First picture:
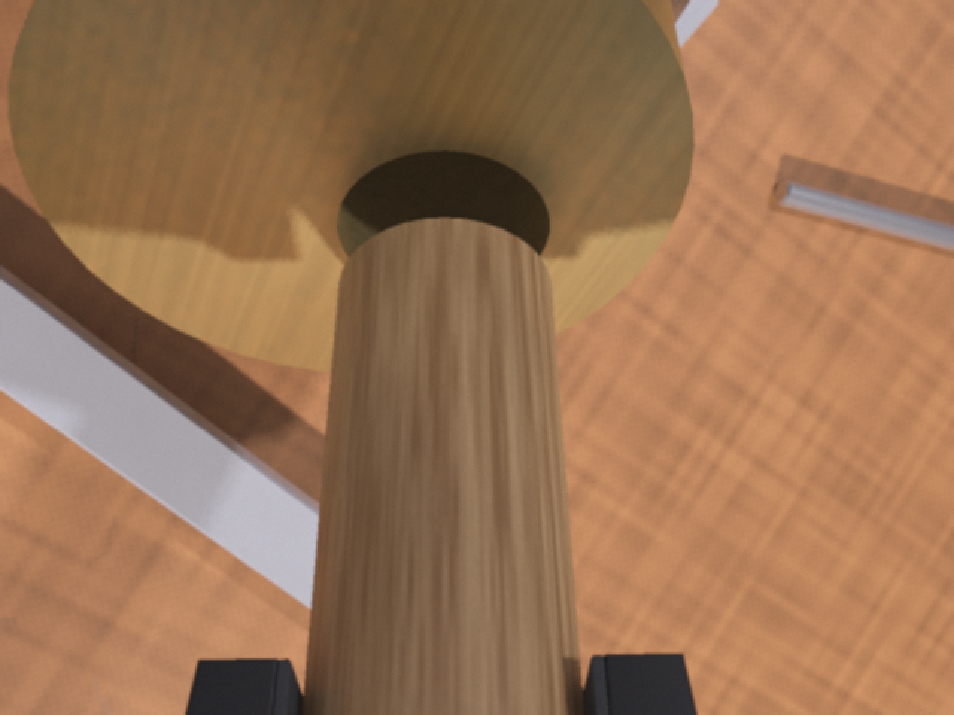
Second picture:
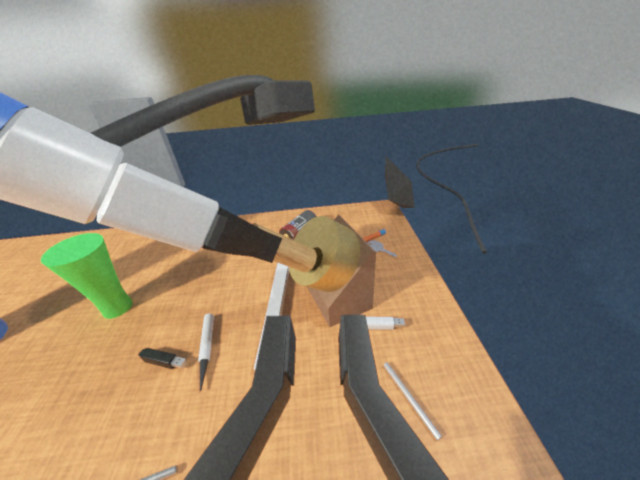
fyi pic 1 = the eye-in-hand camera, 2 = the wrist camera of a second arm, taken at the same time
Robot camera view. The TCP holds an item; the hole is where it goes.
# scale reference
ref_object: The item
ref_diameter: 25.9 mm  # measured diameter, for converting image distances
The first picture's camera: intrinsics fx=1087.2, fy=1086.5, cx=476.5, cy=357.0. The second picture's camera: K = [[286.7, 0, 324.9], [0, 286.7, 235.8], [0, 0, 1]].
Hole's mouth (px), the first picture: [443, 230]
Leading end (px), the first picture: [445, 294]
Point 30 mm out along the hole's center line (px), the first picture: [443, 437]
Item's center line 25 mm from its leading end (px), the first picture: [444, 469]
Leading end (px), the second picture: [307, 260]
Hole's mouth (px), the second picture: [313, 259]
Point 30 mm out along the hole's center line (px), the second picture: [291, 250]
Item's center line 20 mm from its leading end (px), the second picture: [292, 254]
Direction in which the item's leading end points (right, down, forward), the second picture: [0.70, 0.35, 0.63]
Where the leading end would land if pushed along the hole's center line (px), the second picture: [312, 262]
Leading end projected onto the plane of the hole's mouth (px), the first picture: [445, 249]
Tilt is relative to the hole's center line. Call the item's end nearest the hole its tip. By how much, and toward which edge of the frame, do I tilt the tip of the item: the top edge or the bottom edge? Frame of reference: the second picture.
2° toward the top edge
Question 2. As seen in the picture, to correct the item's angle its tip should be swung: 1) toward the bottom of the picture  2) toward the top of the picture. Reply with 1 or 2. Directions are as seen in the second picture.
2
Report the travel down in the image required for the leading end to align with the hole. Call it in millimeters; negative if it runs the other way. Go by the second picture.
-3.6
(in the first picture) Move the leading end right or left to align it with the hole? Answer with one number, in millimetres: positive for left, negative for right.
+0.2
